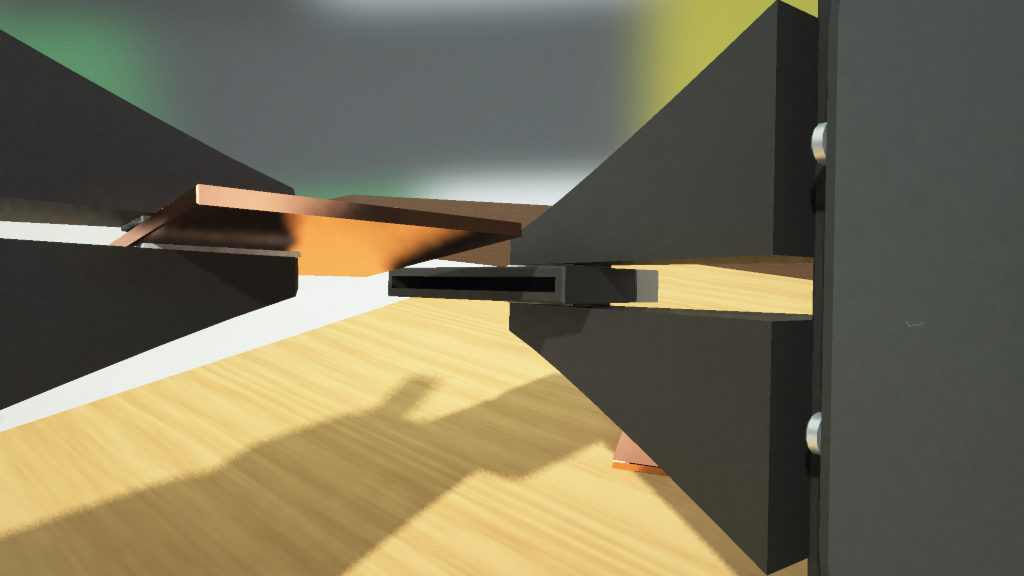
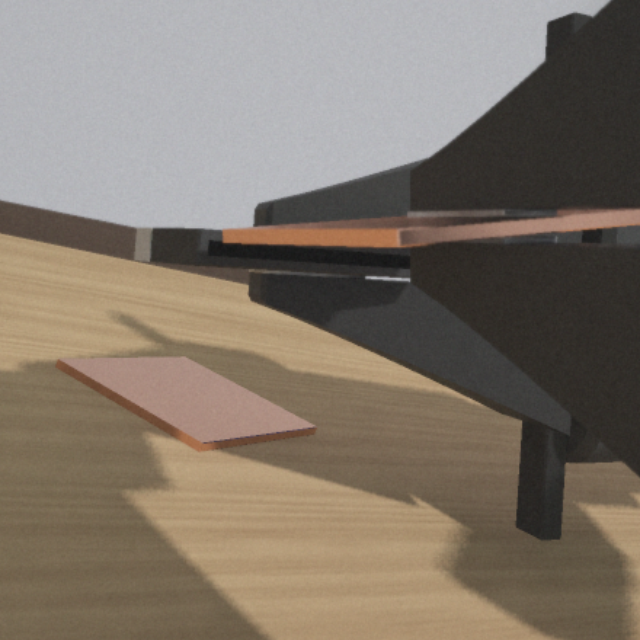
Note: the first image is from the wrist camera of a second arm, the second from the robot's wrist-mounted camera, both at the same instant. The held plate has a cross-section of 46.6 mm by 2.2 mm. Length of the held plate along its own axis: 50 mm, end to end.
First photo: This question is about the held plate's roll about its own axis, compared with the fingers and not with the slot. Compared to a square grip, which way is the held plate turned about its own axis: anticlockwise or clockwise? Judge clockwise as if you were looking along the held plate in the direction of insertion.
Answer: anticlockwise
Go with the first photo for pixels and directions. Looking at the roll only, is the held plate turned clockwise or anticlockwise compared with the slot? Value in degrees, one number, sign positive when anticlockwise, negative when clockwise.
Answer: 8
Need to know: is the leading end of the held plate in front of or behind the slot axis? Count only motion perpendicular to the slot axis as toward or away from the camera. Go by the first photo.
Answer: behind
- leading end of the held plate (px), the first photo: (434, 253)
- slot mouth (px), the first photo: (462, 283)
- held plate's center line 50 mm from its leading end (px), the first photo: (135, 234)
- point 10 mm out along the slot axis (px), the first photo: (421, 282)
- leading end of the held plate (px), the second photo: (344, 226)
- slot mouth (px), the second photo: (327, 256)
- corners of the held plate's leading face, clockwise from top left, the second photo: (221, 229), (447, 213), (448, 224), (222, 242)
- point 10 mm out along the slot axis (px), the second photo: (357, 258)
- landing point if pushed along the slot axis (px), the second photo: (325, 226)
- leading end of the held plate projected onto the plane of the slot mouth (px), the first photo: (460, 255)
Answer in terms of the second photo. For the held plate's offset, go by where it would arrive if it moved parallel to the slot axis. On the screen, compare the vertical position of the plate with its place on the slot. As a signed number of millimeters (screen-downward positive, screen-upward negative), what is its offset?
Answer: -5.5 mm
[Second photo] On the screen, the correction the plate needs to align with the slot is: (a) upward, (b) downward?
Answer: (b) downward
